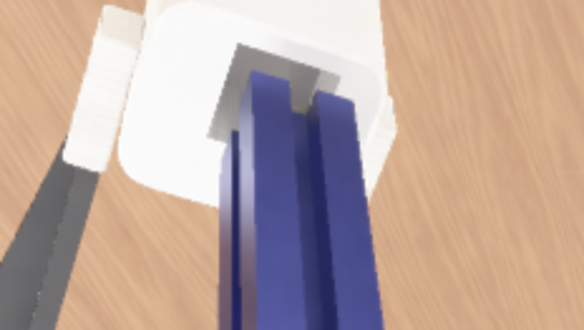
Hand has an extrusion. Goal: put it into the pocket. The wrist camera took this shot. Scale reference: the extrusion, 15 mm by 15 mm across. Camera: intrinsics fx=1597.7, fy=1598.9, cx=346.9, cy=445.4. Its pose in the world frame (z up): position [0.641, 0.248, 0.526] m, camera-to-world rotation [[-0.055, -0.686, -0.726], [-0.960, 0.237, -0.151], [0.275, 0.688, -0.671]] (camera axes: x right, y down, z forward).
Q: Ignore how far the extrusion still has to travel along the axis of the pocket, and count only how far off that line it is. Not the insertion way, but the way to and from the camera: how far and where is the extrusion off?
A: 1 mm too far from the camera
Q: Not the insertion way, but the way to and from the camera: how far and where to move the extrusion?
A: 1 mm closer to the camera
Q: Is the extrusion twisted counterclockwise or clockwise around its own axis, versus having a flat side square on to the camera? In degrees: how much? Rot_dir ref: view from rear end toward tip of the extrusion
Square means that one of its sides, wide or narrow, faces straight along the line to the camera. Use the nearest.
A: Clockwise, 21°
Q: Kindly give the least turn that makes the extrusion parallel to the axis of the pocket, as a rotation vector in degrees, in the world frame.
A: [-2, 1, 0]
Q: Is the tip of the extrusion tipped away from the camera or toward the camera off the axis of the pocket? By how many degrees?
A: Toward, 1°
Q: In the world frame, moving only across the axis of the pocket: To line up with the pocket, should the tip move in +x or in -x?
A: +x
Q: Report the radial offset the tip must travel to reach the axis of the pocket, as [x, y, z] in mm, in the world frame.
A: [1.4, 1.7, -0.7]
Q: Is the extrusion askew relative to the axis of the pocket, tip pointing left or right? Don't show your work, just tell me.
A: Left
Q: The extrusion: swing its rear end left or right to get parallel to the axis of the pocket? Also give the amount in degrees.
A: Left, 2°
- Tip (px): [286, 131]
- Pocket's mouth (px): [272, 107]
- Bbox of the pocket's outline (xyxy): [205, 41, 341, 169]
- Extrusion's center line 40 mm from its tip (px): [295, 284]
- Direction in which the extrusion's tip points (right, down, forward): [-0.06, -0.62, 0.78]
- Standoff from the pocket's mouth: 5 mm
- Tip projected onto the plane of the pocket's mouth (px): [286, 115]
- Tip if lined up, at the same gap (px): [272, 123]
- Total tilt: 2°
